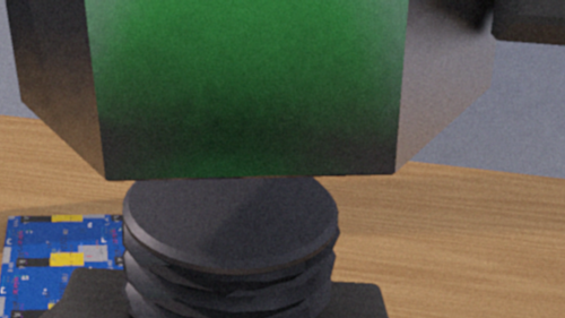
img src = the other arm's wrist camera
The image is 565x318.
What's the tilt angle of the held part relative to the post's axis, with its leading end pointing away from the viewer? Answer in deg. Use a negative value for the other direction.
-6
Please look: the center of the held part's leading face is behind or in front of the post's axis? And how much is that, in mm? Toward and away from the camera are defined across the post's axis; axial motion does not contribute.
In front, 2.4 mm
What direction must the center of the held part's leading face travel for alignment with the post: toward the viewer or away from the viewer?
Away
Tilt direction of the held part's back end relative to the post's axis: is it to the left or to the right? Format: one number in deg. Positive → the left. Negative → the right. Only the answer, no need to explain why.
5
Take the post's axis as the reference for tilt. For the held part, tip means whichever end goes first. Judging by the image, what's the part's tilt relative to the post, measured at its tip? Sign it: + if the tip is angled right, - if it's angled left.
5°
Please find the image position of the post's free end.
(230, 201)
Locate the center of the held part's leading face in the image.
(250, 97)
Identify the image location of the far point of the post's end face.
(234, 152)
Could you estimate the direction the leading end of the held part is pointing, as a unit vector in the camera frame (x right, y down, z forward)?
[0.05, 0.84, 0.54]
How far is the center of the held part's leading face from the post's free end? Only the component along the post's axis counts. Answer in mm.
12.9 mm
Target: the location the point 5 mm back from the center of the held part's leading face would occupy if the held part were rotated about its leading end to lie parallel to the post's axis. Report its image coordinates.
(254, 46)
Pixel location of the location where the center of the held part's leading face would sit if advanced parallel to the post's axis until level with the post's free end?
(242, 213)
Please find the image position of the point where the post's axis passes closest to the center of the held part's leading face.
(237, 86)
